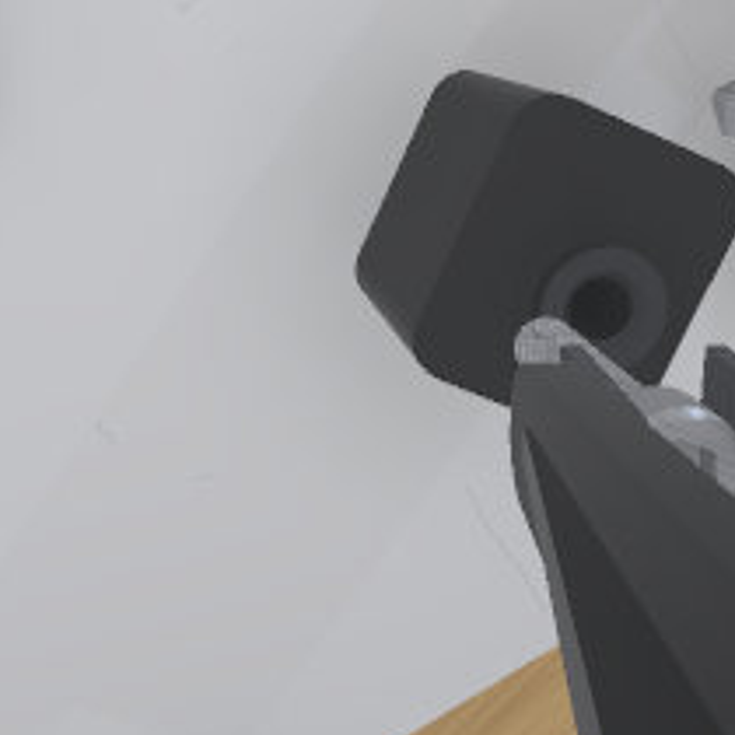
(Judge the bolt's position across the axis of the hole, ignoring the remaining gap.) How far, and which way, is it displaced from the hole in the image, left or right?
15 mm left
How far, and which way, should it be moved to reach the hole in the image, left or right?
15 mm right
